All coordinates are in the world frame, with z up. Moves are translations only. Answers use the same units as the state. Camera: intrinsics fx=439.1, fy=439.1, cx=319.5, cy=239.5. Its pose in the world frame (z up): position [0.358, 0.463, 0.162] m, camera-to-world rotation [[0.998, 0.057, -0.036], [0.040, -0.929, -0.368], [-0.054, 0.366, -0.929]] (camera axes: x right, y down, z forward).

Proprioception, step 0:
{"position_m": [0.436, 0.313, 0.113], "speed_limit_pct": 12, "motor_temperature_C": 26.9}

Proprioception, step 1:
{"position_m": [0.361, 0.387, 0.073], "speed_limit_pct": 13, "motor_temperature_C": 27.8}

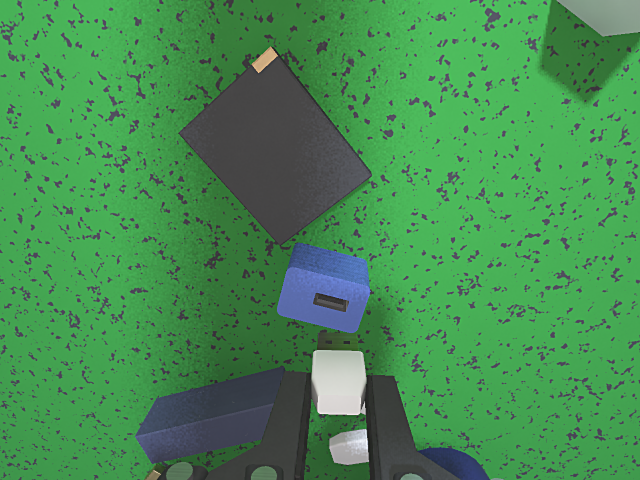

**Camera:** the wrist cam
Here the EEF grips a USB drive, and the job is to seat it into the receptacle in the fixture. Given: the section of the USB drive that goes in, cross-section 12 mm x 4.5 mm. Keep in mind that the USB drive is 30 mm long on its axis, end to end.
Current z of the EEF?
0.073 m
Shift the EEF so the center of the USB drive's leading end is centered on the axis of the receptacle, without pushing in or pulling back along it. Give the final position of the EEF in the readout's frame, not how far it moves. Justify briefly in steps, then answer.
Now at [0.361, 0.387, 0.073]
Move by [-0.003, -0.001, 0.000]
x: 0.361 - 0.003 = 0.358
y: 0.387 - 0.001 = 0.386
z: 0.073 + 0.000 = 0.073
=> [0.358, 0.386, 0.073]
